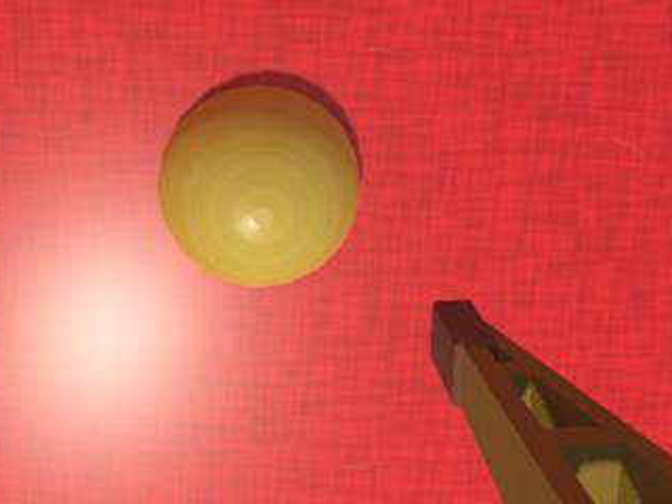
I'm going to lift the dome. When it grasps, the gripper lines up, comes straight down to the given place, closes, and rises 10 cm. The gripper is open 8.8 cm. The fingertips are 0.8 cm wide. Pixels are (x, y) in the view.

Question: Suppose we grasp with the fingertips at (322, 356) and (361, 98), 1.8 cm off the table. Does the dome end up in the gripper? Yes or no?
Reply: No
